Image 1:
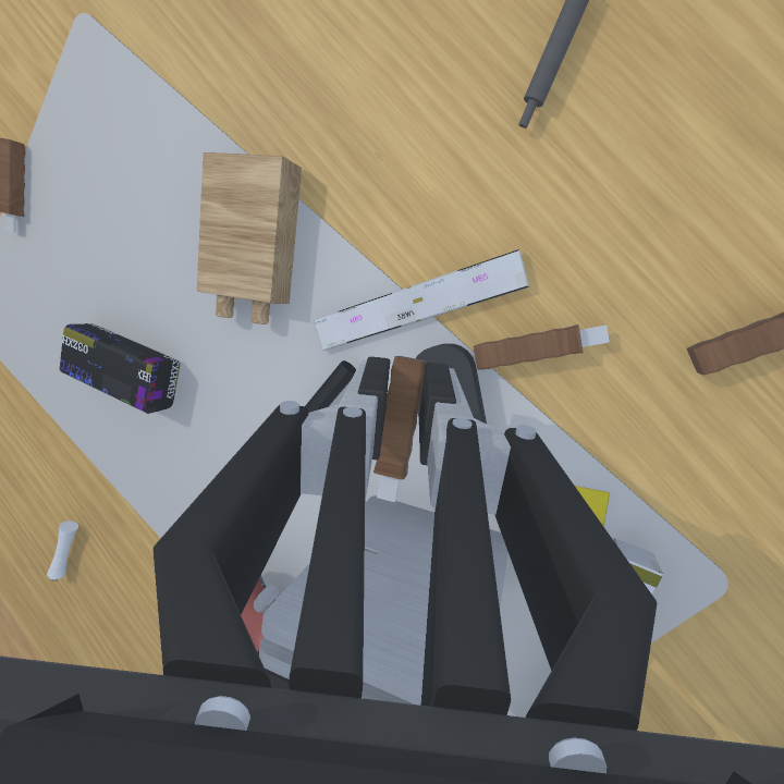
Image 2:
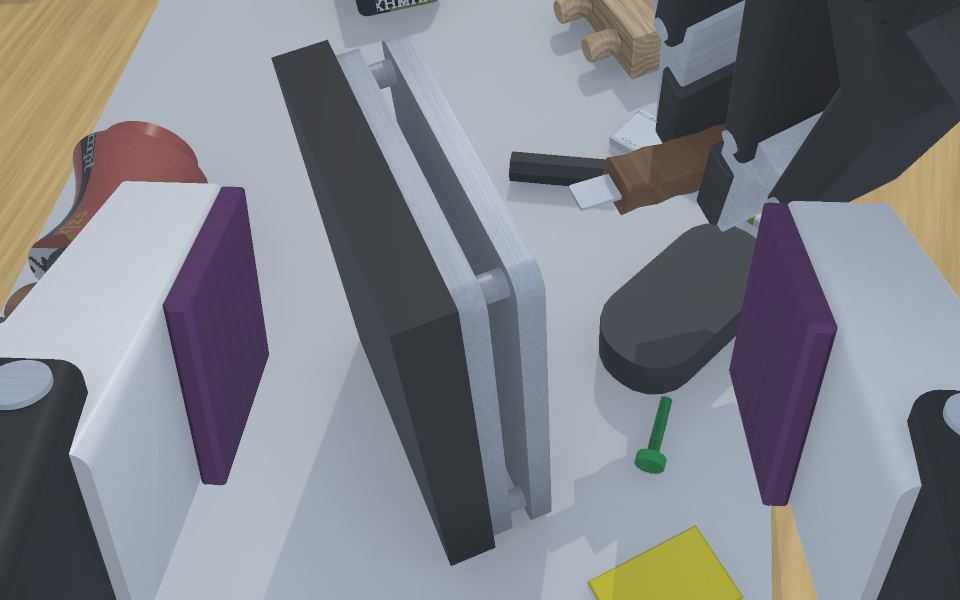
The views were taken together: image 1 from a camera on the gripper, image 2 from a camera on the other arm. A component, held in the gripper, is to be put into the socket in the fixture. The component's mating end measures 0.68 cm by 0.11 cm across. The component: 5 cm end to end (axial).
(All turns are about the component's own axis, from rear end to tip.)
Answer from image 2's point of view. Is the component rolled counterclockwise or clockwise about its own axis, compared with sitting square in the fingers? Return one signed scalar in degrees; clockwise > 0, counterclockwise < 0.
-12

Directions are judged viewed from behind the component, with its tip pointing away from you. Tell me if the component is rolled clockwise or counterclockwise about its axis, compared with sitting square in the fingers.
Clockwise
